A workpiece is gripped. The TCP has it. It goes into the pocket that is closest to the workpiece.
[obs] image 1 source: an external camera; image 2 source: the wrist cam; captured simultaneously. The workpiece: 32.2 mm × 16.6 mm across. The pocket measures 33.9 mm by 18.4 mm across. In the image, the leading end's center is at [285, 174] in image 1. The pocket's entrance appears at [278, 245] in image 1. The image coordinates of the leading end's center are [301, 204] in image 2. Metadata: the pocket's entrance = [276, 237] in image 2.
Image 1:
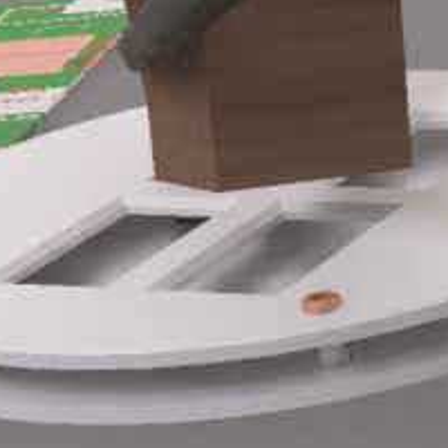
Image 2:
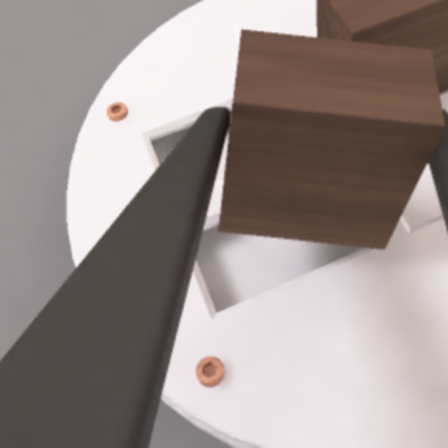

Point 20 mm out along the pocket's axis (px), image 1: [248, 108]
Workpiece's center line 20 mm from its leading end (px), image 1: [273, 31]
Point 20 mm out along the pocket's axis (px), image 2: [269, 188]
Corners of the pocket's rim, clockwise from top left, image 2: [185, 232], [329, 172], [370, 243], [215, 310]
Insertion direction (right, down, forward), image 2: [0.10, 0.64, 0.76]
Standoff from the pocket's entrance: 0.008 m
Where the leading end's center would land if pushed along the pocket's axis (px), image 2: [302, 224]
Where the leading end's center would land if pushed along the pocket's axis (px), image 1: [297, 230]
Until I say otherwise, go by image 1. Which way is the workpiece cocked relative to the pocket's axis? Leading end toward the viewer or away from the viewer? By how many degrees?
Toward, 9 deg
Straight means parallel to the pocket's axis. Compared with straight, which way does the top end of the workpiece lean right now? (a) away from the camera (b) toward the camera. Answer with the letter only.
a
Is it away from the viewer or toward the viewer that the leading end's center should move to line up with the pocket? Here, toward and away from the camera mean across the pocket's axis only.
Toward
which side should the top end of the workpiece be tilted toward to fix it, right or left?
left
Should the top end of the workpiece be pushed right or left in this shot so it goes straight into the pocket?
Left.
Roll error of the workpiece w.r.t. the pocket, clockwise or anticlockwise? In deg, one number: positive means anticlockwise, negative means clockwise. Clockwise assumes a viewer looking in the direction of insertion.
-26
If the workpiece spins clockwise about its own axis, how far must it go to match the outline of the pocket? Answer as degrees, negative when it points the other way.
-26
